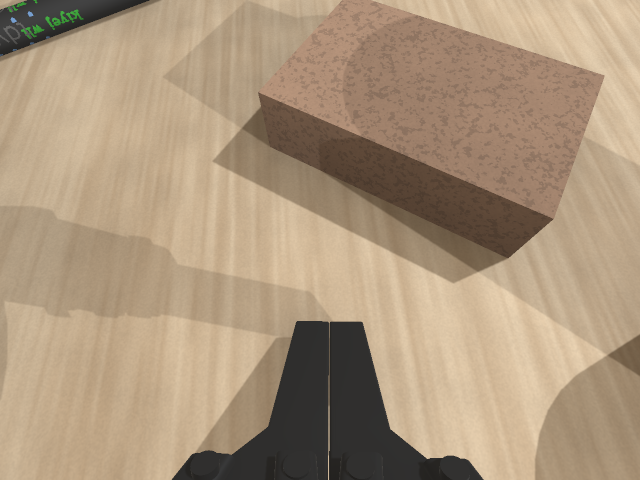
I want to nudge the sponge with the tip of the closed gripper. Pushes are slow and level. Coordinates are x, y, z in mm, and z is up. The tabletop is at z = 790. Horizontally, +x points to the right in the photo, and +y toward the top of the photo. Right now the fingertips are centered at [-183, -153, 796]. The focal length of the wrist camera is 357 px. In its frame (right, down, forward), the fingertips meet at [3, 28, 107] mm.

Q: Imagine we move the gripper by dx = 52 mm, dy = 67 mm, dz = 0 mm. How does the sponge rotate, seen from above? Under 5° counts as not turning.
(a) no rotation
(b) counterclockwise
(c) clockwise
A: b
